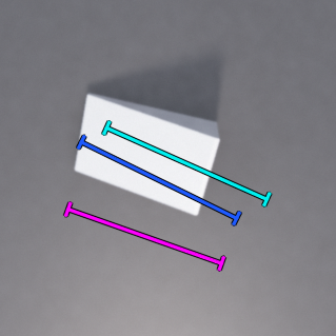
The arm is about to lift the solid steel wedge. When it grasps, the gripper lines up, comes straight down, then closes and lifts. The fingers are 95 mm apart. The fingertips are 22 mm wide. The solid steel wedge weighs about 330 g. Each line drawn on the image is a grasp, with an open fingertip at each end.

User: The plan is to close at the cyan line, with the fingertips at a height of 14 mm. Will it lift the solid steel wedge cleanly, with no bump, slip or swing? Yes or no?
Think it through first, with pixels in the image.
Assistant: Open fingertips: (106, 127) and (266, 199)
Way in: clear.
The fingers overlap it by 9 mm from their tips.
They meet a corner or a slope.
That's too steep for friction to hold.
Answer: No
